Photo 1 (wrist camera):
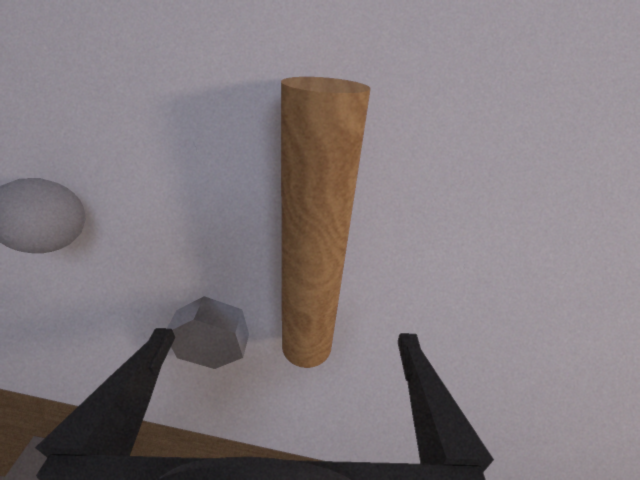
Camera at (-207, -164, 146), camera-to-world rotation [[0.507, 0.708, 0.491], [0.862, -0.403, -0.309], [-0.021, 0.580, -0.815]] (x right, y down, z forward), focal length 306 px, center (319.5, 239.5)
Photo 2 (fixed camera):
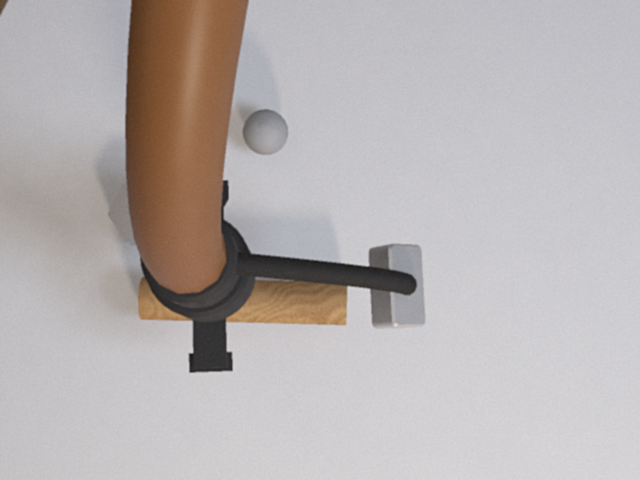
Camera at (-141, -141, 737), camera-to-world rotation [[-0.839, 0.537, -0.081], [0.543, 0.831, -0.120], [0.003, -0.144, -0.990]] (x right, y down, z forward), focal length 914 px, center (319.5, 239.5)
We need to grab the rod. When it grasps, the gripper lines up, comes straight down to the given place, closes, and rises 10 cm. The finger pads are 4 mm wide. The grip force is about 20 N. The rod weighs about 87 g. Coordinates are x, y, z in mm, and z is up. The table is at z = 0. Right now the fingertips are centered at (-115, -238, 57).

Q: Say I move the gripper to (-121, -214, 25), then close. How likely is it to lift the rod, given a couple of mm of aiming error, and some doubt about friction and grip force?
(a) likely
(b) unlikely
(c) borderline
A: c

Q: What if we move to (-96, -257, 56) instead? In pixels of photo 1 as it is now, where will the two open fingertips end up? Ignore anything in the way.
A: (176, 363) and (377, 368)

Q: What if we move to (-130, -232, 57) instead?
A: (159, 309) and (397, 314)

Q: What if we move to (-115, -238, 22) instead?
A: (200, 279) and (385, 282)
